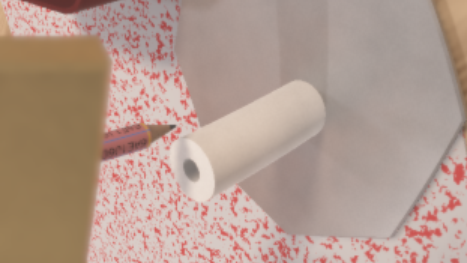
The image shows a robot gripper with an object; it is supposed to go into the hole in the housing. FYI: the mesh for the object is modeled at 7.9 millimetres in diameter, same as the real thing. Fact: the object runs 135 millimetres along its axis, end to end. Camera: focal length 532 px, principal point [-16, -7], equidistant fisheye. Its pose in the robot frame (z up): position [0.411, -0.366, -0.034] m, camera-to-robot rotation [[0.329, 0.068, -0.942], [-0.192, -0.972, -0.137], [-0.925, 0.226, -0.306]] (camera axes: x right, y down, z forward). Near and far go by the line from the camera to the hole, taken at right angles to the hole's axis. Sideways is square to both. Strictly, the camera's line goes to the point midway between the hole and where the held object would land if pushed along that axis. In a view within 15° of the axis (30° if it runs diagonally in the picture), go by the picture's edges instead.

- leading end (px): [175, 125]
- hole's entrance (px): [191, 170]
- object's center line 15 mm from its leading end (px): [136, 137]
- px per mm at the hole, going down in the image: 3.1
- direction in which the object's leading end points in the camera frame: [0.93, -0.10, 0.34]
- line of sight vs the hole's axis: 57°
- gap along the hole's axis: 3.0 mm
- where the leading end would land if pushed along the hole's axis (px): [183, 122]
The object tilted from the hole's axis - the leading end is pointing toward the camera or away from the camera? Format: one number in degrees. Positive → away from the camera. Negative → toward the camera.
+5
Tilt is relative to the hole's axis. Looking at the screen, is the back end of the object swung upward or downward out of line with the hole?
upward
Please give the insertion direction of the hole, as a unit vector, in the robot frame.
[0.00, 0.00, -1.00]
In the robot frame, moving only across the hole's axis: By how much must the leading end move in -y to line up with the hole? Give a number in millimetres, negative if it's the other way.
+16.2
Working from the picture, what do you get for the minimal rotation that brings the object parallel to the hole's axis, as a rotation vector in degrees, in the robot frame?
[7, -1, 0]
